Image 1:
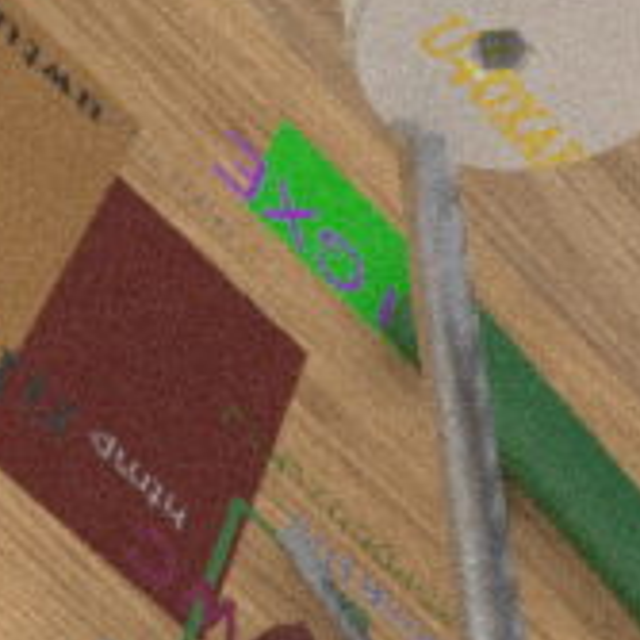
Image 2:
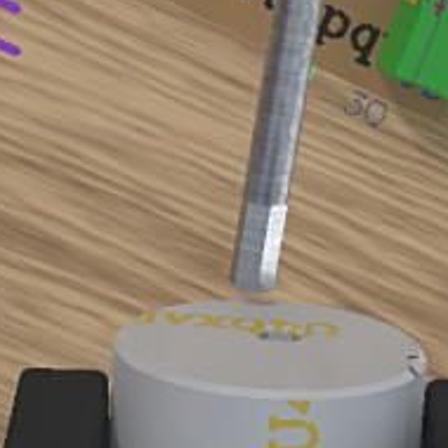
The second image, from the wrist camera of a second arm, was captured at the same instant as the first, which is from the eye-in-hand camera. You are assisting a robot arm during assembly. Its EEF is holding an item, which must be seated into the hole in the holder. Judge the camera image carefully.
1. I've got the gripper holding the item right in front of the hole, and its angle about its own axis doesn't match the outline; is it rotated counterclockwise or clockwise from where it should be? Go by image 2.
It's rotated 11° clockwise from where it should be.
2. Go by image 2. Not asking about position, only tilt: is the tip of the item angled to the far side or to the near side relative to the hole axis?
far side
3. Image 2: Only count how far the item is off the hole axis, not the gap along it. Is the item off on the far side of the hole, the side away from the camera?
Yes
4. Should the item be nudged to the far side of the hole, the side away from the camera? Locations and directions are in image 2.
No
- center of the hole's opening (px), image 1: (497, 55)
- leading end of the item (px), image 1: (424, 149)
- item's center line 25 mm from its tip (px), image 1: (450, 341)
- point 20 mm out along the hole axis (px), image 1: (523, 228)
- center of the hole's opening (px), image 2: (279, 332)
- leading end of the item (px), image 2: (250, 286)
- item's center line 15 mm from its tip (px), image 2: (272, 154)
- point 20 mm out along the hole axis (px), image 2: (290, 138)
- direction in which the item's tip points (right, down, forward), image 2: [-0.15, 0.96, 0.22]
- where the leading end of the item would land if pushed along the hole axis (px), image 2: (249, 303)
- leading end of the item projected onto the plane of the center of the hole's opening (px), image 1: (422, 134)
